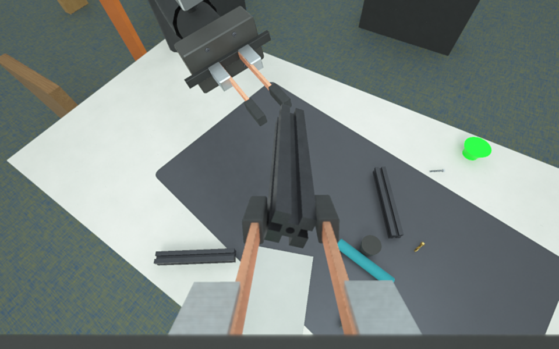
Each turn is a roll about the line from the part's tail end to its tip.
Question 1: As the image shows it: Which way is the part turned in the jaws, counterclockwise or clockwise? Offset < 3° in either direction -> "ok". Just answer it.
Clockwise

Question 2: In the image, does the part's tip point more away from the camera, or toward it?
Away
